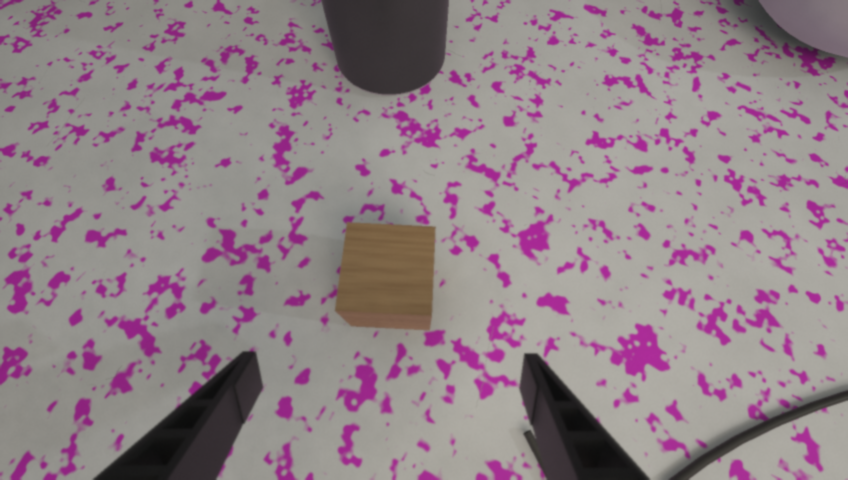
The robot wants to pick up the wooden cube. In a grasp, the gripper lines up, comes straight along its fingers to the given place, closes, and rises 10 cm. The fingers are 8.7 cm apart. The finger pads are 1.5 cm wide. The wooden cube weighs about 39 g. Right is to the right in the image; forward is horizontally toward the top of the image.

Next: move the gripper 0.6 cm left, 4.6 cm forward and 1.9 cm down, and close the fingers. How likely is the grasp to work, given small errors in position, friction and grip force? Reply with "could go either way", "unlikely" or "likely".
could go either way

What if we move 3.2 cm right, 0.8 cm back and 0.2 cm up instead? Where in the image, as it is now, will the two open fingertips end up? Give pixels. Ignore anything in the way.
(353, 394) and (625, 396)
